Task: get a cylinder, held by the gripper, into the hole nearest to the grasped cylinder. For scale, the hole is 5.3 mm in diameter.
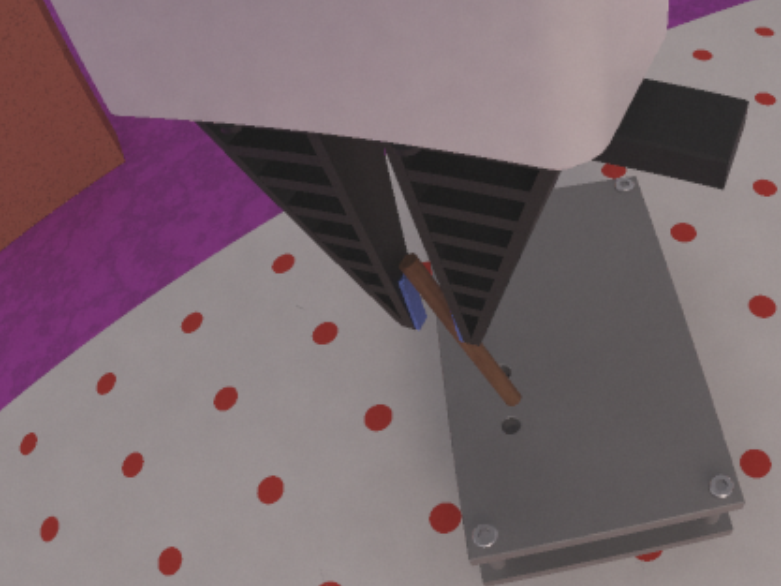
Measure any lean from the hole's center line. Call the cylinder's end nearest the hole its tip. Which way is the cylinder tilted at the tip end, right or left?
Right

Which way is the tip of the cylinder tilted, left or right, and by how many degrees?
Right, 17 degrees

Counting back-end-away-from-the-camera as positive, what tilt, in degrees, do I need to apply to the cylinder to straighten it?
-11 degrees

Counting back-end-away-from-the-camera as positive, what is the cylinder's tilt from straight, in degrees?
11 degrees

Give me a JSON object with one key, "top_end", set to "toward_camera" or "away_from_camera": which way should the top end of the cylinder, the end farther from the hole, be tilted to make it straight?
{"top_end": "toward_camera"}

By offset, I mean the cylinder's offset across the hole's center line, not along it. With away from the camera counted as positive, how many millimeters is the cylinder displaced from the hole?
3 mm

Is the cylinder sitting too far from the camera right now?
Yes

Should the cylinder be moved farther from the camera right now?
No

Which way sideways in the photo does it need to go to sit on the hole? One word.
left

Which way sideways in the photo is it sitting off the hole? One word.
right
